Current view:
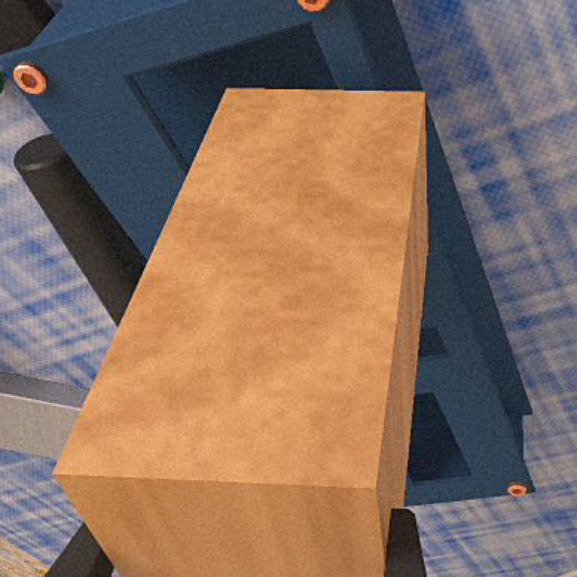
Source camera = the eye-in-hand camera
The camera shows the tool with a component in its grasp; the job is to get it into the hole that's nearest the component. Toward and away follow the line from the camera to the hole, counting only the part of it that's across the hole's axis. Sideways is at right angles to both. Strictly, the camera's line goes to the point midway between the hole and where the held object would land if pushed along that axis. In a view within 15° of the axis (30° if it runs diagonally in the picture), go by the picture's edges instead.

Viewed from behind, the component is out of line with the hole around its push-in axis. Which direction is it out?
Clockwise
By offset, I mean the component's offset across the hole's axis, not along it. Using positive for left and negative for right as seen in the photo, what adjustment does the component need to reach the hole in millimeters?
+17.8 mm
